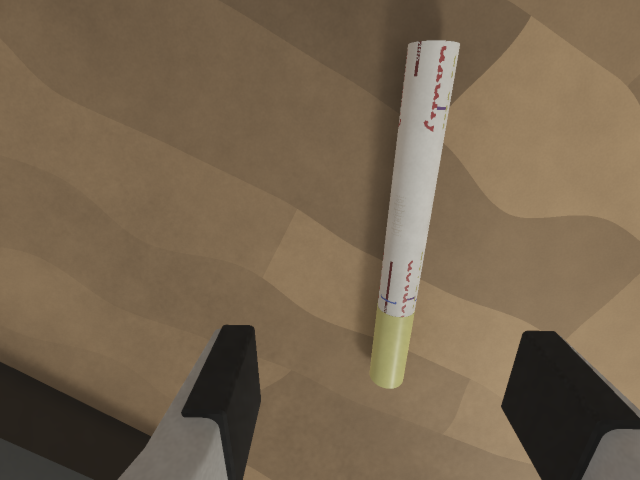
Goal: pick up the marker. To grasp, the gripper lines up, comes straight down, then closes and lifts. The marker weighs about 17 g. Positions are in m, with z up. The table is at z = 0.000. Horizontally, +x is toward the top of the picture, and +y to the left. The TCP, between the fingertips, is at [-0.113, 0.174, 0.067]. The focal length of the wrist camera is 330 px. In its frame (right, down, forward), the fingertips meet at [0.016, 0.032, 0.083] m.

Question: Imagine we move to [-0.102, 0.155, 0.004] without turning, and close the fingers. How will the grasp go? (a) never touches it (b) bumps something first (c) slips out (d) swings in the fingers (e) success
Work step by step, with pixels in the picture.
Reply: Open fingertips: [331, 233] and [484, 235]
Their height above the table: 0.004 m
Way in: clear.
The fingers overlap it by 0.012 m from their tips.
Width at the pads: 0.015 m
Once gripped, the pads press on it head-on.
Weight: about 17 g
Center of mass: [404, 244], 0.002 m horizontally from the middle of where it's gripped
The pads can hold that.
Answer: e
